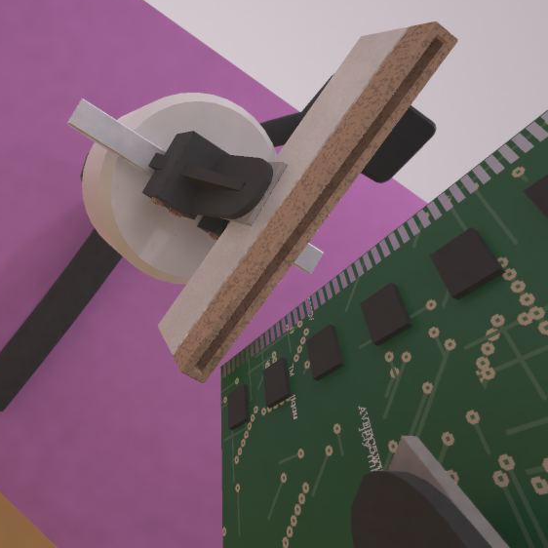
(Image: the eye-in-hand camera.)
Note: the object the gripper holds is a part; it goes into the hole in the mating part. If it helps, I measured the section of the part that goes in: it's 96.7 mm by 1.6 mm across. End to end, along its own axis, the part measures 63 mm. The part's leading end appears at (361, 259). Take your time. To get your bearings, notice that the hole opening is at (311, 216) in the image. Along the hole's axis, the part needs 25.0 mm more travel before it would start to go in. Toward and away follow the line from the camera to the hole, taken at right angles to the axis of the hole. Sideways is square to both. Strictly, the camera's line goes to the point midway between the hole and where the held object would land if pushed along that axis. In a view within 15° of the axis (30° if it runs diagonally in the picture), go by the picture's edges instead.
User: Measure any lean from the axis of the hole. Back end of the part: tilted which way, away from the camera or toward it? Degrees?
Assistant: Toward the camera, 7.1°
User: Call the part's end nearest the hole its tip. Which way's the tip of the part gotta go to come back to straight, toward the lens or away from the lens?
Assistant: Toward
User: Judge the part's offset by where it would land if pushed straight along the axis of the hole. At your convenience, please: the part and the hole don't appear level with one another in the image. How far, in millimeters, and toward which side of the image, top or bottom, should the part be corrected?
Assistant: Toward the top, 3.7 mm
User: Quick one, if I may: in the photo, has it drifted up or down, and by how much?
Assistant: Down, 3.7 mm
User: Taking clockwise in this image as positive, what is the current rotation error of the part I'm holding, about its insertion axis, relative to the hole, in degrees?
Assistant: -11.3°
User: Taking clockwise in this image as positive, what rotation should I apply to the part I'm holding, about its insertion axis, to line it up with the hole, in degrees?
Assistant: +11.3°
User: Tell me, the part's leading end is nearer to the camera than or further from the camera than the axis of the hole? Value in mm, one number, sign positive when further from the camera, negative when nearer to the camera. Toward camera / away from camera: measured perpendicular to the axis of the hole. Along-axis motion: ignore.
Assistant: -5.2
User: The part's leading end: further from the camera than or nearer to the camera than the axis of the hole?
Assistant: Nearer
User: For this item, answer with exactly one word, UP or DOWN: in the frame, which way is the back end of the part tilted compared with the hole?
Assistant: DOWN
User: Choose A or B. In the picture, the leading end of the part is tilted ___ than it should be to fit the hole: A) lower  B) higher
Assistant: B
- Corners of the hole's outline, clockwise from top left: (433, 42), (441, 49), (205, 368), (197, 364)
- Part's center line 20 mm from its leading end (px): (395, 355)
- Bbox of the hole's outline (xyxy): [197, 42, 441, 368]
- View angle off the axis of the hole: 37.0°
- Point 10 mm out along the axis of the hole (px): (339, 229)
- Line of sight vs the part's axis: 47.4°
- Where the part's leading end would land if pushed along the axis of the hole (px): (286, 222)
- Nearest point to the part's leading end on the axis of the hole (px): (393, 252)
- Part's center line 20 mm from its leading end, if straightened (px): (465, 311)
